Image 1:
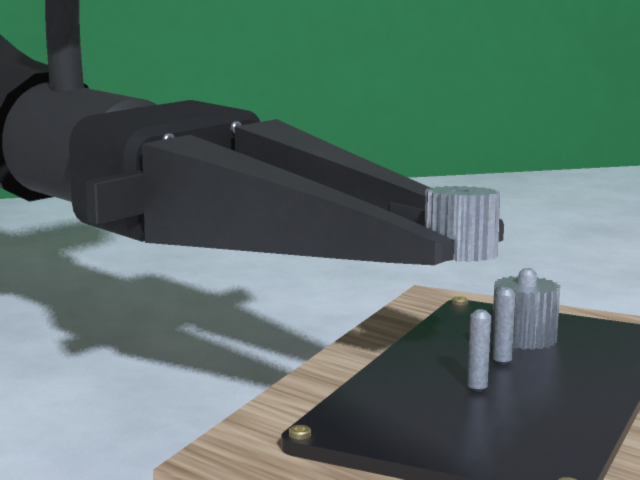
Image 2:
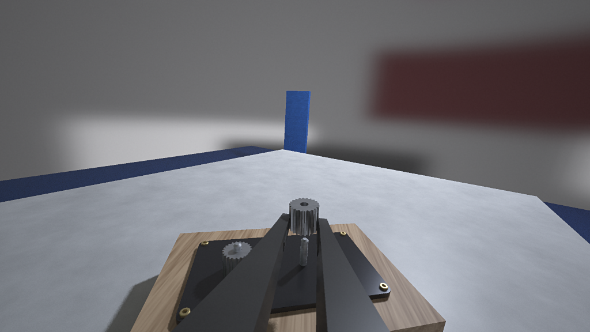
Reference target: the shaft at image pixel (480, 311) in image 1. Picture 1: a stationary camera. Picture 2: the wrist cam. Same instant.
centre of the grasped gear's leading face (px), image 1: (460, 254)
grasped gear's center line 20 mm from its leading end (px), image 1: (462, 191)
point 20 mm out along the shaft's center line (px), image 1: (484, 248)
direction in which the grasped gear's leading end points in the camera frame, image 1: [-0.01, 0.99, 0.17]
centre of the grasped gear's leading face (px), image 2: (303, 227)
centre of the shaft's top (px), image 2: (304, 238)
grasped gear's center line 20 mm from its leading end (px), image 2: (304, 204)
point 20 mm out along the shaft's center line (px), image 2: (306, 217)
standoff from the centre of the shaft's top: 1.6 cm
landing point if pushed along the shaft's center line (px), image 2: (302, 245)
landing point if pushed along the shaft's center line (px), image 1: (458, 303)
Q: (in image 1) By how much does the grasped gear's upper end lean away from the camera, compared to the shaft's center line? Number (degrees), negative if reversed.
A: +4
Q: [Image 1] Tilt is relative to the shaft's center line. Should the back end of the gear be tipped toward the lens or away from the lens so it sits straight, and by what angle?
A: Toward the lens, 4°
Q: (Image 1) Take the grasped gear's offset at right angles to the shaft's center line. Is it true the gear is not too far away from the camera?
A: No
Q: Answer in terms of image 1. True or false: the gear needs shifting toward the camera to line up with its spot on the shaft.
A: True
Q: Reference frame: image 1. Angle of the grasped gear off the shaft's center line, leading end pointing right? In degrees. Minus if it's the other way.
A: +1
